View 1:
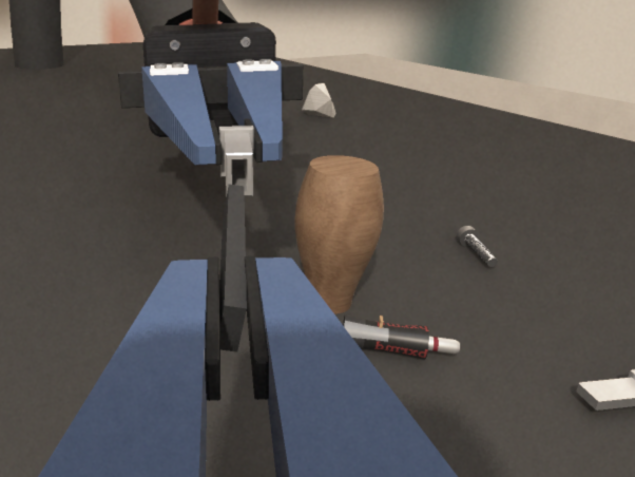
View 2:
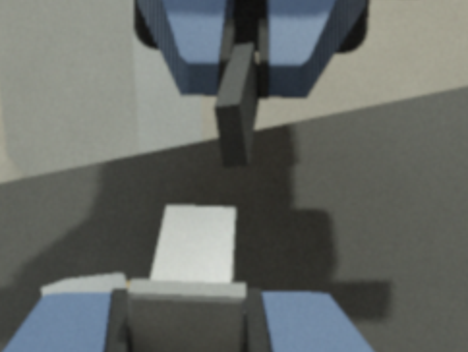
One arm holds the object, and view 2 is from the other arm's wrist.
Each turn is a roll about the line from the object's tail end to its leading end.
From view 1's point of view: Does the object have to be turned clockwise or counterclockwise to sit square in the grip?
counterclockwise
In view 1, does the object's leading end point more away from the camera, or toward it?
away
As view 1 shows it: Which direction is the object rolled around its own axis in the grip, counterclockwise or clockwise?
clockwise
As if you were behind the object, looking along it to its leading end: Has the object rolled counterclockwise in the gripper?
no
